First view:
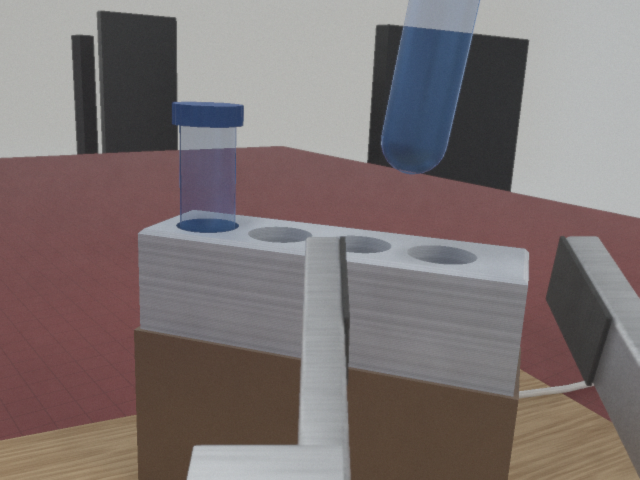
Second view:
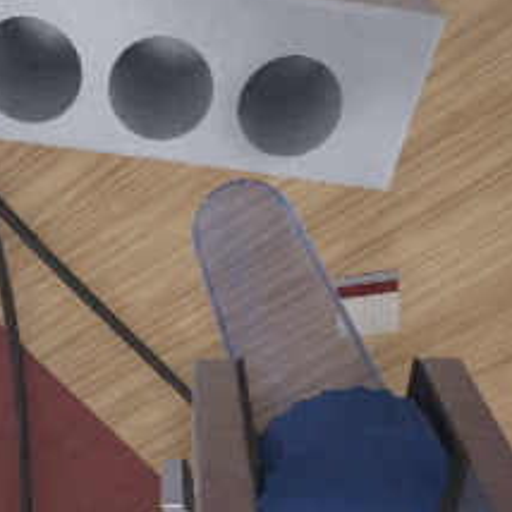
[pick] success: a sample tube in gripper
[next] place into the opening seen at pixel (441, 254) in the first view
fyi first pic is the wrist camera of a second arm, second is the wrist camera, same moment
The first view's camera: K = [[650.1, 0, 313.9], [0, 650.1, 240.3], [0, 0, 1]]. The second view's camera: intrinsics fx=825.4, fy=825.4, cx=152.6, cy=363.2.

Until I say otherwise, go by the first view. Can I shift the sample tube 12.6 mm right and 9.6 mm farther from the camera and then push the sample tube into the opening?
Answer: Not yet. Tilt the sample tube's tail end 7° left, pivoting on its leading end. Then make that move, and guide it straight in.
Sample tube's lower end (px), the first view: x=407, y=173
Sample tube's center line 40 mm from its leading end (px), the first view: x=436, y=34
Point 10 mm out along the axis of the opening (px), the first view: x=444, y=224
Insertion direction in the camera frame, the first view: [-0.04, 0.97, 0.25]
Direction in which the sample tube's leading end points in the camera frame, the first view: [-0.17, 0.95, 0.26]
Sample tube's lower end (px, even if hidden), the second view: x=234, y=208
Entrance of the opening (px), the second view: x=289, y=108
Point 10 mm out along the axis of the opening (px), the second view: x=295, y=127
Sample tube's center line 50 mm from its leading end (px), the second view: x=299, y=366
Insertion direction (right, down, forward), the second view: [0.02, -0.63, 0.78]
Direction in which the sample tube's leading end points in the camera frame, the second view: [-0.11, -0.61, 0.79]
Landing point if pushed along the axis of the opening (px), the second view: x=227, y=150
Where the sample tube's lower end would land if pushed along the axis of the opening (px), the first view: x=400, y=258
